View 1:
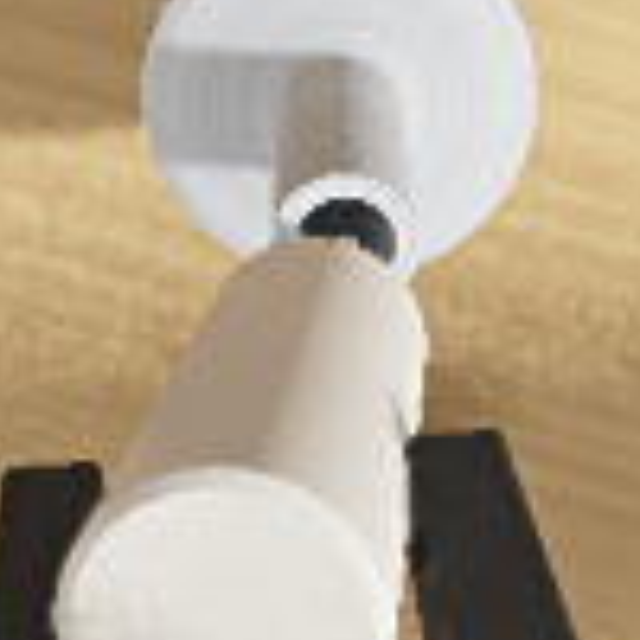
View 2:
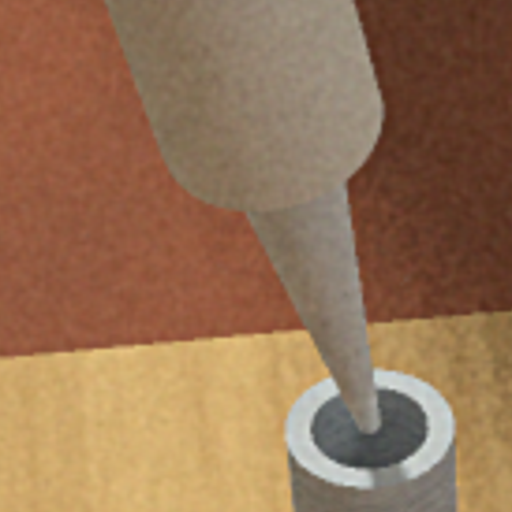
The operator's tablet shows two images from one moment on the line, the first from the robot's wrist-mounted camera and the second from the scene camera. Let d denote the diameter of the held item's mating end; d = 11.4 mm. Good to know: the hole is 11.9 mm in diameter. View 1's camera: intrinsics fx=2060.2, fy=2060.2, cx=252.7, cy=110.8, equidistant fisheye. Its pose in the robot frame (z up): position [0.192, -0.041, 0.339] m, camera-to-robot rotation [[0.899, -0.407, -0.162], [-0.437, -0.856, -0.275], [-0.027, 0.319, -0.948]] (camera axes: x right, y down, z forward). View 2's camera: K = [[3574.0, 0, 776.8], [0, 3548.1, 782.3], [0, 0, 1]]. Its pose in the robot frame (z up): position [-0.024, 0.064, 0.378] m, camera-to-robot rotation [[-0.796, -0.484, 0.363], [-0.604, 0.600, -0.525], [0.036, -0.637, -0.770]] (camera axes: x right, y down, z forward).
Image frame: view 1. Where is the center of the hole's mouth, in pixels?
(344, 245)

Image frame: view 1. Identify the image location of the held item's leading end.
(345, 246)

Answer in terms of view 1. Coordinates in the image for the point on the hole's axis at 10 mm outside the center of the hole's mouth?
(346, 280)

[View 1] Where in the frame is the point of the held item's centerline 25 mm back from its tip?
(330, 295)

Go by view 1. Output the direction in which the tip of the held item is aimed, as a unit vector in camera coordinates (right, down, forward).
[0.11, -0.13, 0.99]

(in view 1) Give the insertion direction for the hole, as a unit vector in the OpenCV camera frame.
[0.03, -0.32, 0.95]

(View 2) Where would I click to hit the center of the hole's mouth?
(369, 427)

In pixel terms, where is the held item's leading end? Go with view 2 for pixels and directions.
(369, 424)

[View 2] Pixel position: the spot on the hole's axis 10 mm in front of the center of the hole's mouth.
(364, 355)

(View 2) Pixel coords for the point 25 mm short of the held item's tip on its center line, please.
(318, 269)

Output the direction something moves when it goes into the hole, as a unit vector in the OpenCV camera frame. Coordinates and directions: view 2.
[-0.04, 0.64, 0.77]

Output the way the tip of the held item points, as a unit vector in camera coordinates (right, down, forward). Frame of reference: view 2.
[0.09, 0.51, 0.86]

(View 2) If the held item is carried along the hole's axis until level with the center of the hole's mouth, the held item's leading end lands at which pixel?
(369, 427)

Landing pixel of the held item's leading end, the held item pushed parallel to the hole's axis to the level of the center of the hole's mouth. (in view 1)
(345, 245)

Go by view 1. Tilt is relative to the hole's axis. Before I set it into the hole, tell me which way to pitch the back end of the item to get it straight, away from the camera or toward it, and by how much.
Away from the camera by 11°

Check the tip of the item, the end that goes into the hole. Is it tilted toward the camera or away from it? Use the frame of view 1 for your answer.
Away from it

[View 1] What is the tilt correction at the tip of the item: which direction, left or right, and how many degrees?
Left, 4°

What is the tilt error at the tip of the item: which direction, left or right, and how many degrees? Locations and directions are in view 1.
Right, 4°

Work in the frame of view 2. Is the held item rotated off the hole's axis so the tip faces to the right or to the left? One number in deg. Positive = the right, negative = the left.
+9

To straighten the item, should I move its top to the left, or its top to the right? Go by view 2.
Top to the right
